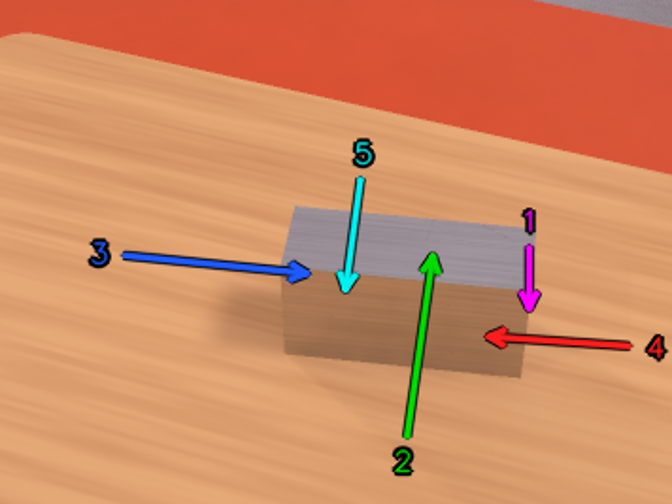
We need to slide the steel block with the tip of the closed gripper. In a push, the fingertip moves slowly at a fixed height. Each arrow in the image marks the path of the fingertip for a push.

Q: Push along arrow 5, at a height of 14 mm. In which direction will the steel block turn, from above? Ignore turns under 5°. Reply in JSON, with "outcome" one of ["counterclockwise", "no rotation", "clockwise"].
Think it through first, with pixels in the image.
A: The push goes from [360, 179] to [345, 289].
In the image, it goes mostly down.
The center of mass is at [408, 292]. Projected to the push's height, it's at [407, 303].
The push's line passes left of the center of mass.
Pushing down, left of the center of mass, turns it counterclockwise.
Answer: {"outcome": "counterclockwise"}
